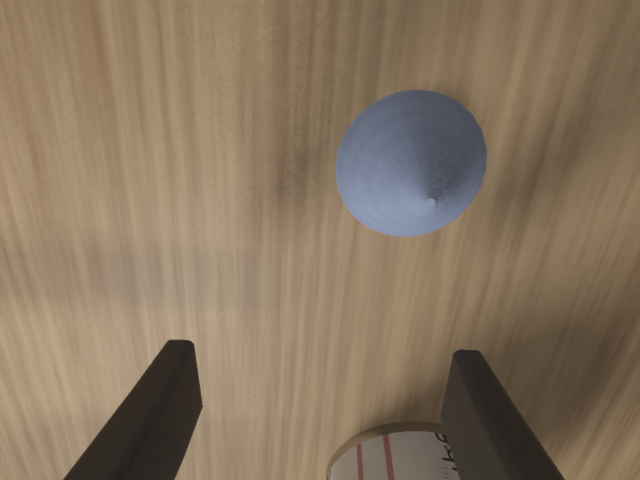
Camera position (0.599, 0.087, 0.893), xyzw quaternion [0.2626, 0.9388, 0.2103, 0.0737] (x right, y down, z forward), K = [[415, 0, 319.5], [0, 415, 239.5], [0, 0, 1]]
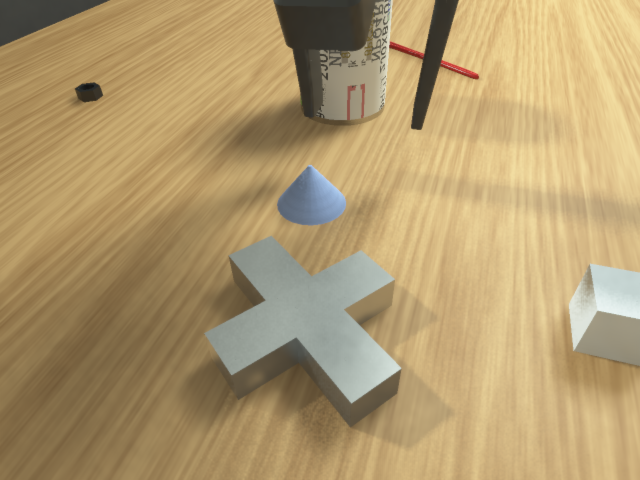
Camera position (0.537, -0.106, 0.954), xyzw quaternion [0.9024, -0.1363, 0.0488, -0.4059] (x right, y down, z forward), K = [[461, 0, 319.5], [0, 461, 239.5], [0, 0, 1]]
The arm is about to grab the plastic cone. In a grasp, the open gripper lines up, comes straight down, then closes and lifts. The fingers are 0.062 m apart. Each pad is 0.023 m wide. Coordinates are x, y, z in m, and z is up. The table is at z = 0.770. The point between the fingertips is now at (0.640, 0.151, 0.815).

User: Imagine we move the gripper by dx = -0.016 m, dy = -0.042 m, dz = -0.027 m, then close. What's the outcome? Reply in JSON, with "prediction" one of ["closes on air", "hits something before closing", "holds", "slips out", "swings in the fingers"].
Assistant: {"prediction": "hits something before closing"}

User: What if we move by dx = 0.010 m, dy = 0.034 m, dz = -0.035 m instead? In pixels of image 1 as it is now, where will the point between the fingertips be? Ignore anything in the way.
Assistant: (349, 381)

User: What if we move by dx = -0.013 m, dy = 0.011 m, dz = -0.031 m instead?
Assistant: (376, 315)

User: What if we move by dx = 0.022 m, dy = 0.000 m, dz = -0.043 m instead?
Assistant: (272, 314)
